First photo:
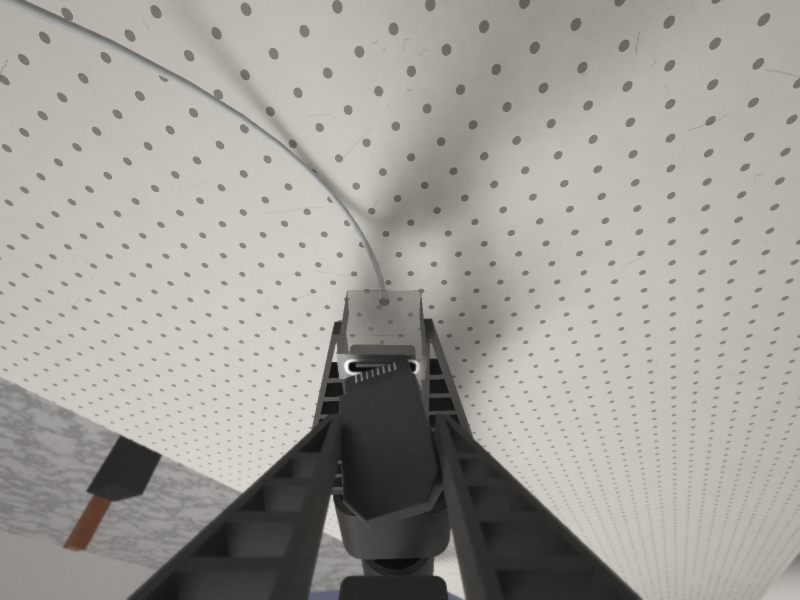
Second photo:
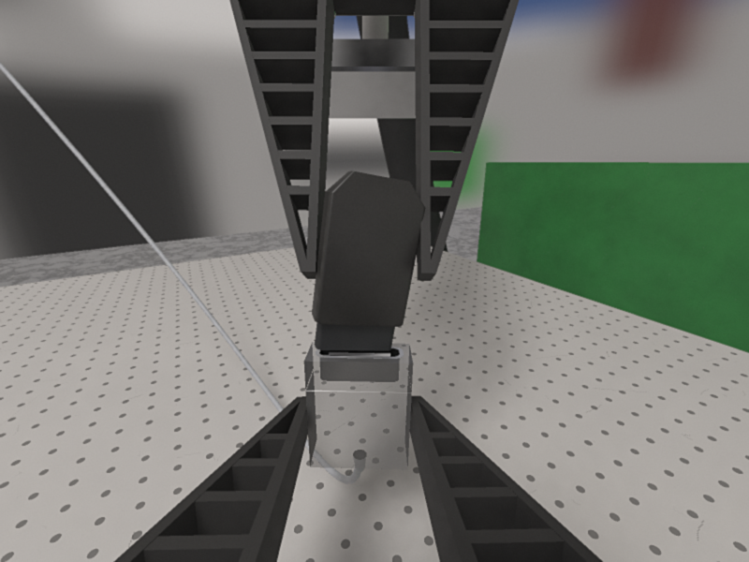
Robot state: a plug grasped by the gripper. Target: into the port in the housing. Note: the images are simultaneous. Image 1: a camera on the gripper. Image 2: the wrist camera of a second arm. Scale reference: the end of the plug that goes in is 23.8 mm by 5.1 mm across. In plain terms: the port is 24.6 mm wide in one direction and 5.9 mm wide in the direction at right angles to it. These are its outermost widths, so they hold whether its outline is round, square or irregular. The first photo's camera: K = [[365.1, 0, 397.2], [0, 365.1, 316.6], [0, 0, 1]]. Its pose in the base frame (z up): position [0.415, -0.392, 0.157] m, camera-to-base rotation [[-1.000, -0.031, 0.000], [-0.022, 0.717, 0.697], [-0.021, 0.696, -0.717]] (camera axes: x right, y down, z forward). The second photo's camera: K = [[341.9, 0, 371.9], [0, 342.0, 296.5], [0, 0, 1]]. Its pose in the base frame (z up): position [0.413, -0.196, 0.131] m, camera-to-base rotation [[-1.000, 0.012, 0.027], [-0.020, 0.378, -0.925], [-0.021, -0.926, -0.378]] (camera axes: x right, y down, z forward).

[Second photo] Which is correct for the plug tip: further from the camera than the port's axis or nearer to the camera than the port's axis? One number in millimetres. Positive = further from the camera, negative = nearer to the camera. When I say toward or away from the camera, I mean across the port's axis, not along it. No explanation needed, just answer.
-0.5
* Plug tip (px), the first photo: [376, 372]

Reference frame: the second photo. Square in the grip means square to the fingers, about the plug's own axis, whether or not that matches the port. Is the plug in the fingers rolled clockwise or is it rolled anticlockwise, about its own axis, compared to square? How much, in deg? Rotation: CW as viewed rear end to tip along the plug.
18.3° anticlockwise
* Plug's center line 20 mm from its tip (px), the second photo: [363, 284]
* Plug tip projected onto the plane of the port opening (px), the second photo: [353, 352]
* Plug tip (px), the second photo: [353, 347]
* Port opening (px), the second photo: [359, 351]
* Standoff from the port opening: 1.9 mm

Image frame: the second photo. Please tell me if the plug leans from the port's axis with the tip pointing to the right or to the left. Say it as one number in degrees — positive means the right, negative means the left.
-8.4

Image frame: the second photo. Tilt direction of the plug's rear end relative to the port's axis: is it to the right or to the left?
Right
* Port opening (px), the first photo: [382, 367]
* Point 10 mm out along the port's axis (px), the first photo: [381, 389]
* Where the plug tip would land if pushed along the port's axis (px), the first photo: [377, 368]

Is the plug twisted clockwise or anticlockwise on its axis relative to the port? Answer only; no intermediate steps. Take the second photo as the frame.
Anticlockwise

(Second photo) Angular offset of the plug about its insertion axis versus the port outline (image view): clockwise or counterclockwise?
counterclockwise
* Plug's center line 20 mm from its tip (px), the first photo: [383, 418]
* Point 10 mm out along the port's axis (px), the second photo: [359, 321]

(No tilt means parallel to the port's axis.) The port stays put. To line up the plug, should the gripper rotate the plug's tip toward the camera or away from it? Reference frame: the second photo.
Rotate the tip 1.7° away from the camera.
